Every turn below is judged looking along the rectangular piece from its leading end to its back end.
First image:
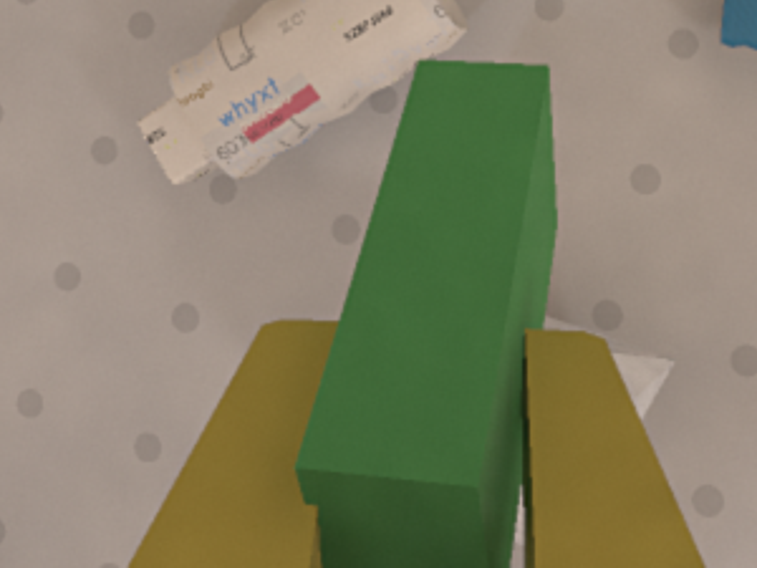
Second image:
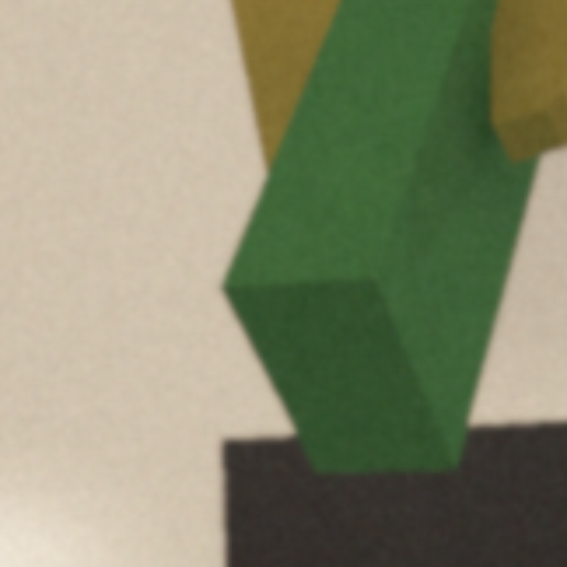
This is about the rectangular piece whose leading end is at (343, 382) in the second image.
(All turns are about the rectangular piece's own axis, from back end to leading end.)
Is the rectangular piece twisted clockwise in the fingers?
yes
